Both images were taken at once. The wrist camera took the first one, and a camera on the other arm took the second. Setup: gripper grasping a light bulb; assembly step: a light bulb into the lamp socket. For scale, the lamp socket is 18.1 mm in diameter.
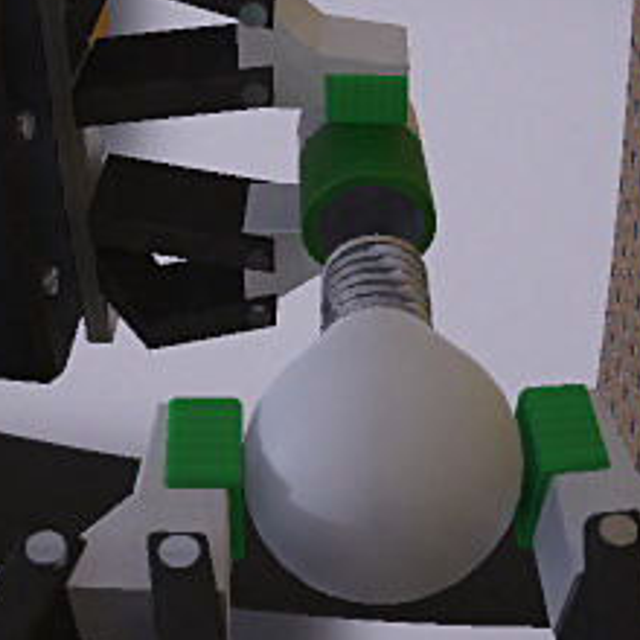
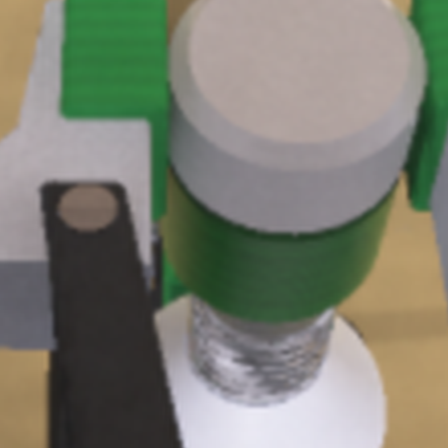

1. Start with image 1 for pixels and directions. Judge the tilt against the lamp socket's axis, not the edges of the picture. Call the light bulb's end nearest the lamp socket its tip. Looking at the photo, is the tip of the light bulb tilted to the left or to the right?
To the right.

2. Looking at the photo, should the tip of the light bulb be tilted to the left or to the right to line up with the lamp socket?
To the left.
